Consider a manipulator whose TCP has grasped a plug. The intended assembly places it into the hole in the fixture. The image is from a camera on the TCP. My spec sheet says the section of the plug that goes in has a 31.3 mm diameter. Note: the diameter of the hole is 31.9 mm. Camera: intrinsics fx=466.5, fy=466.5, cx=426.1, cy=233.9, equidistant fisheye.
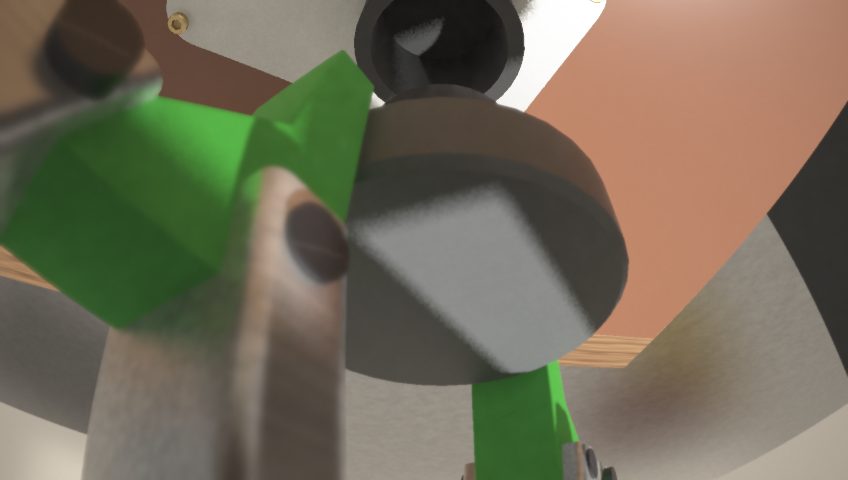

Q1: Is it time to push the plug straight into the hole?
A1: Yes. It's lined up and straight, so slide it straight in.
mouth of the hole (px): (439, 49)
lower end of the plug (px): (441, 152)
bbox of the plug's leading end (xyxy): [362, 84, 519, 209]
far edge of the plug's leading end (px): (441, 209)
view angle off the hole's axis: 24°
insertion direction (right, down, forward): [0.02, -0.73, 0.69]
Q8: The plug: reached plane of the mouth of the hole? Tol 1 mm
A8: no
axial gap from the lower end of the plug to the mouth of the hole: 40.2 mm
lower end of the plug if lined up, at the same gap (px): (441, 152)
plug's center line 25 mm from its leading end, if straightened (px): (442, 276)
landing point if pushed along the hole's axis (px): (439, 50)
